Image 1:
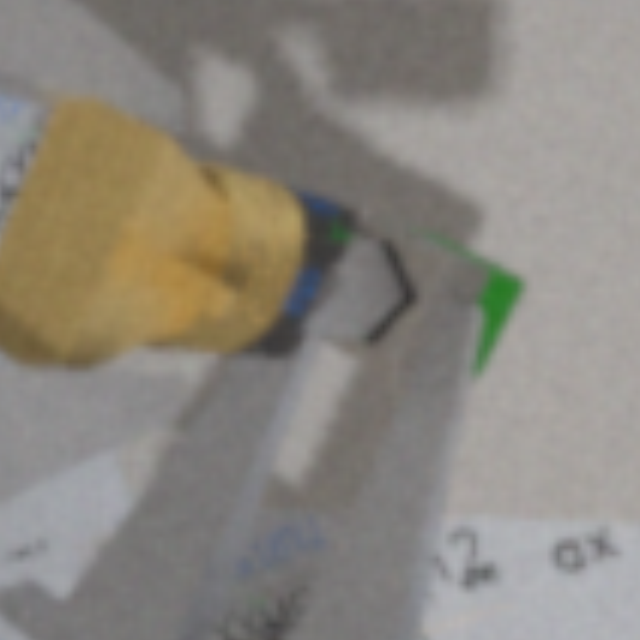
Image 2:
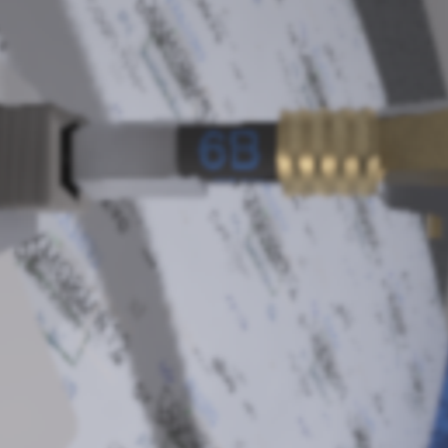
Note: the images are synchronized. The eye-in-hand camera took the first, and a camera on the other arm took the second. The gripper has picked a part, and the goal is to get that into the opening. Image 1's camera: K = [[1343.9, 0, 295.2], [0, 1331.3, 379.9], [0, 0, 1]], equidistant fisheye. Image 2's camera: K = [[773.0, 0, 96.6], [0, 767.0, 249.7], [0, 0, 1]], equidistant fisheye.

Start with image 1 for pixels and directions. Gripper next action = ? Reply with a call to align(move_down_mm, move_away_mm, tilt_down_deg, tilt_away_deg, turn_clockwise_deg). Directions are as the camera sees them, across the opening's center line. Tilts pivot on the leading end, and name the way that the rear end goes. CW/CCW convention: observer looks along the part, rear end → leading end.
align(0.0, 0.0, 0, 0, 0)
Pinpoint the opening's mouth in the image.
(365, 290)
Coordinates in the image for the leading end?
(359, 288)
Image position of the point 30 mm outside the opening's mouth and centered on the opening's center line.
(286, 275)
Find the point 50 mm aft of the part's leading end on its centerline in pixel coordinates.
(211, 261)
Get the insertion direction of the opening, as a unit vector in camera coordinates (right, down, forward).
[0.45, 0.01, 0.89]
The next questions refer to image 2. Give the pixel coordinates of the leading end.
(84, 159)
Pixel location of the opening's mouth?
(72, 160)
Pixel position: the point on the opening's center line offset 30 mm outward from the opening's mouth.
(211, 155)
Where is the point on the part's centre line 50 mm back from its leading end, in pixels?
(324, 153)
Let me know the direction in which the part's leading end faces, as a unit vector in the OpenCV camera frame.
[-0.94, 0.00, 0.33]
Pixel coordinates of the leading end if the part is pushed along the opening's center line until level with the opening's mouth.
(72, 160)
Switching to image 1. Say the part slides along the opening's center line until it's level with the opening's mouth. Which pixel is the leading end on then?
(365, 290)
